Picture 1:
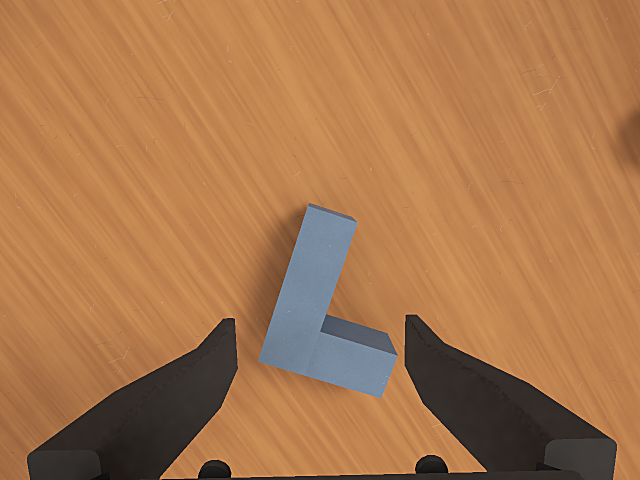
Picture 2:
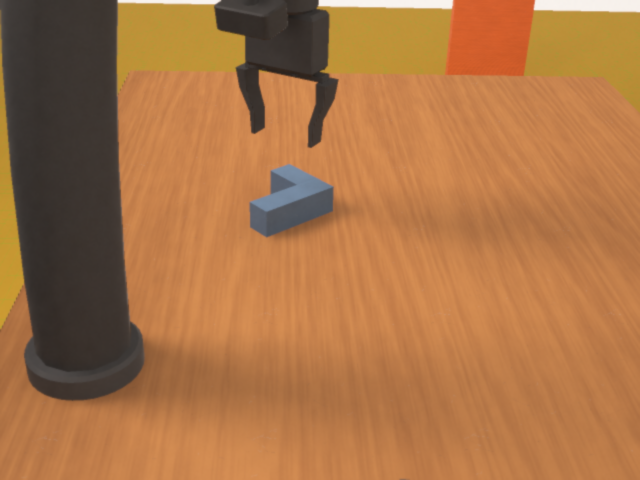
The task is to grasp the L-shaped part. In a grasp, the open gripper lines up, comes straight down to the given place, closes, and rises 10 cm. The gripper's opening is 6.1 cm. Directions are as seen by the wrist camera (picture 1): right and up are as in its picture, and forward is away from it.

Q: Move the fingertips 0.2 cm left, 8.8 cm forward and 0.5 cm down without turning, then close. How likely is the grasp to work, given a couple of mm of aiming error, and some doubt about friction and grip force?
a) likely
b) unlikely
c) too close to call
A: a
